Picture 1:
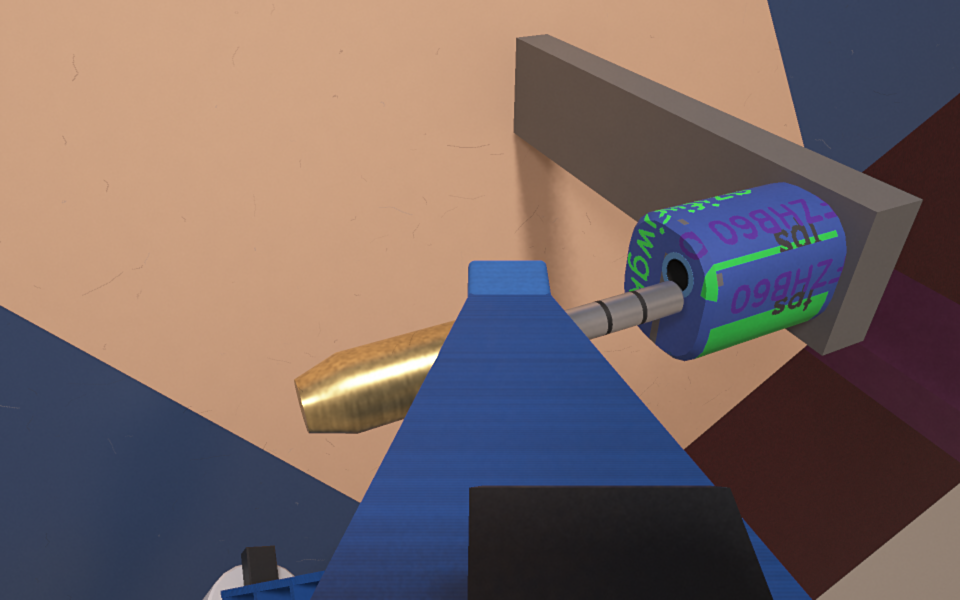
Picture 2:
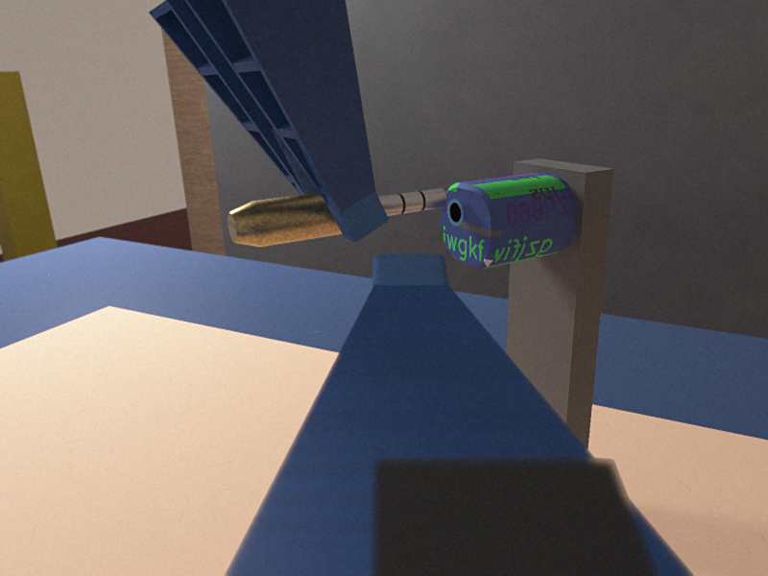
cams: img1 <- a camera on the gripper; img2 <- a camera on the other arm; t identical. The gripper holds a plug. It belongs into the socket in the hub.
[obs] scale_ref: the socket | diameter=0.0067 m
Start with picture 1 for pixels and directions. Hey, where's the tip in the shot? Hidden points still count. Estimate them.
(676,295)
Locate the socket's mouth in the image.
(677,275)
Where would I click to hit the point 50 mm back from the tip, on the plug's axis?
(428,368)
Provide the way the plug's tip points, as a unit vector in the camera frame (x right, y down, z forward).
[0.91, -0.24, 0.34]
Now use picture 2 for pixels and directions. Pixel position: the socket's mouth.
(455,212)
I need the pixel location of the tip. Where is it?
(443,197)
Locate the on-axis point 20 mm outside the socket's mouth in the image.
(404,220)
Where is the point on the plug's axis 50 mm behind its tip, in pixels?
(301,217)
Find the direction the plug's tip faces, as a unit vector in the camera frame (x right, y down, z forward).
[0.88, -0.18, 0.44]
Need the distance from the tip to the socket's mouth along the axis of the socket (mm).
4.7 mm
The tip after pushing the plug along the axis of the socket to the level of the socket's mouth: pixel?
(455,196)
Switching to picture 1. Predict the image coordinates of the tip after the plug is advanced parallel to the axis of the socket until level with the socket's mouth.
(696,290)
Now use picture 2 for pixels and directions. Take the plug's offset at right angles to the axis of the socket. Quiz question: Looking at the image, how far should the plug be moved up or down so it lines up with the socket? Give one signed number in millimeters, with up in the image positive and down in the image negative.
-5.4 mm
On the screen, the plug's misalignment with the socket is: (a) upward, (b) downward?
(a) upward
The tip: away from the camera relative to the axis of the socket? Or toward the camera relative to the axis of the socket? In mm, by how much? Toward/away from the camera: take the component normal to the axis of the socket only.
Toward, 1.5 mm
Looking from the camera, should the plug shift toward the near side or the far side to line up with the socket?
Far side
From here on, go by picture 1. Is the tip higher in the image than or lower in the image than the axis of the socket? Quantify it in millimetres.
Lower, 3.8 mm
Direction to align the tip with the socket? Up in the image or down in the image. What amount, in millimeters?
Up, 3.8 mm
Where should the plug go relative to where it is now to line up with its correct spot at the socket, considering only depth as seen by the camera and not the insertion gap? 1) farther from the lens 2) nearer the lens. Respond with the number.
1
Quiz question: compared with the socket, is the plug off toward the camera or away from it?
Toward it
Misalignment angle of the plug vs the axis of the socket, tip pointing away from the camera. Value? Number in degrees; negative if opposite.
0
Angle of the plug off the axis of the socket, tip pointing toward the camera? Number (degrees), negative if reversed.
0
